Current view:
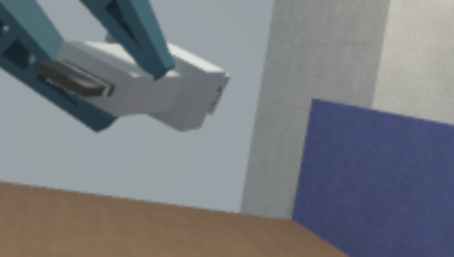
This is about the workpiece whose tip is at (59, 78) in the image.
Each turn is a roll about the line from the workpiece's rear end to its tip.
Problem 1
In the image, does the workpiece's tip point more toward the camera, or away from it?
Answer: toward
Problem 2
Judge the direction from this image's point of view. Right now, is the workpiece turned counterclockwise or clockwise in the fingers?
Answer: counterclockwise
